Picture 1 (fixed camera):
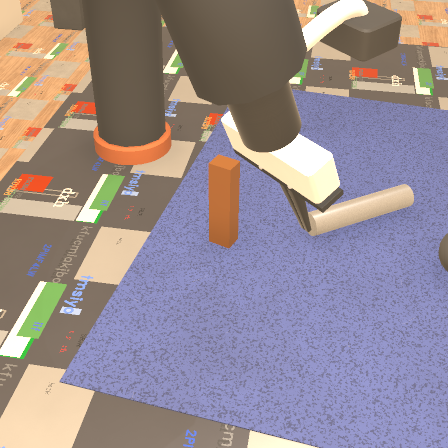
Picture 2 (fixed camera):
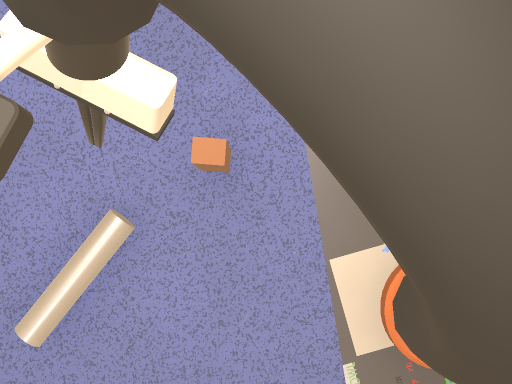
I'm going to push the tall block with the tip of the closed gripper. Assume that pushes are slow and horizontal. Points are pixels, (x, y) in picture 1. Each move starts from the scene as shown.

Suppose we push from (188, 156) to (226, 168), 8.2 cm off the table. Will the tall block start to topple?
Yes.

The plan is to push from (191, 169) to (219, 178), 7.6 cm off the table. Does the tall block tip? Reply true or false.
true
